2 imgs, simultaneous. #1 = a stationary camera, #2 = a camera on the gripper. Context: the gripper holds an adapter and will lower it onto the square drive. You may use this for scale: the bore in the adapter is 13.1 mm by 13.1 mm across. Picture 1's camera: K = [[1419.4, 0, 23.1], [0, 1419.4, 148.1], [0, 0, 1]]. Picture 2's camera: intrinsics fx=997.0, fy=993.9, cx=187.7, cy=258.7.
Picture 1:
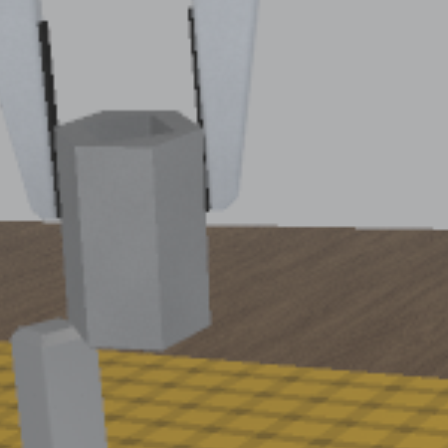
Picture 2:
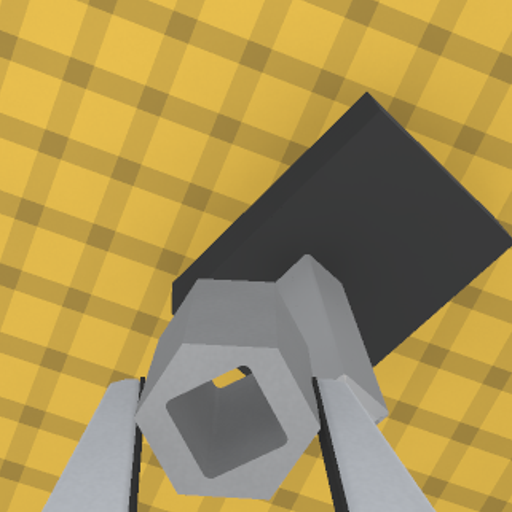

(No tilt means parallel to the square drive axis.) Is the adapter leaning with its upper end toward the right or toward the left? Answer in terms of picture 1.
Its upper end is leaning toward the right.
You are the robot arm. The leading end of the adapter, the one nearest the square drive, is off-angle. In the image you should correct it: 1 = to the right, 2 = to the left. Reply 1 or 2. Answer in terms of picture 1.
1
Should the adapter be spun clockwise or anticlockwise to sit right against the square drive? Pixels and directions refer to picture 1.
anticlockwise
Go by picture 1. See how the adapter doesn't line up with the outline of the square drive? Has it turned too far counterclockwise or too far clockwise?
clockwise
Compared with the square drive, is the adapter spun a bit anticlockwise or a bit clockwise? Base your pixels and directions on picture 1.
clockwise
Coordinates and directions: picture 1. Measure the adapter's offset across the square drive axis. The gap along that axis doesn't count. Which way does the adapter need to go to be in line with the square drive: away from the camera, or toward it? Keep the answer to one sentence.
It needs to go away from the camera.
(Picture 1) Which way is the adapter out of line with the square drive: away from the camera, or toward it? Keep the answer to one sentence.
It is out of line toward the camera.
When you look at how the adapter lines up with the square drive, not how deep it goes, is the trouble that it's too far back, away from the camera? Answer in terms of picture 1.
No
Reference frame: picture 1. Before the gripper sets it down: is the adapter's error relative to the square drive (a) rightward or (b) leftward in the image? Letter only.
a
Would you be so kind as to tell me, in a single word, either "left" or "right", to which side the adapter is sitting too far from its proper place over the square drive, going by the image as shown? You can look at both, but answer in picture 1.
right
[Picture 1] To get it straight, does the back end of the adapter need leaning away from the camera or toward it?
Away from the camera
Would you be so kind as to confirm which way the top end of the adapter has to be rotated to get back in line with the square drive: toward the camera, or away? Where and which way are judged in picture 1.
Away
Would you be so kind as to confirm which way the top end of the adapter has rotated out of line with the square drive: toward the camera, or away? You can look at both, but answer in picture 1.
Toward
